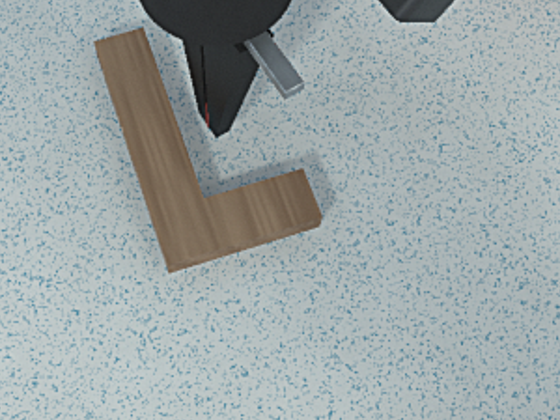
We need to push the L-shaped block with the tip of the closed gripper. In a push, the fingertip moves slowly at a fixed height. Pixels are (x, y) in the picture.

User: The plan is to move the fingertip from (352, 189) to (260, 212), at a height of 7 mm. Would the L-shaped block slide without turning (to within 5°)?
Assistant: No
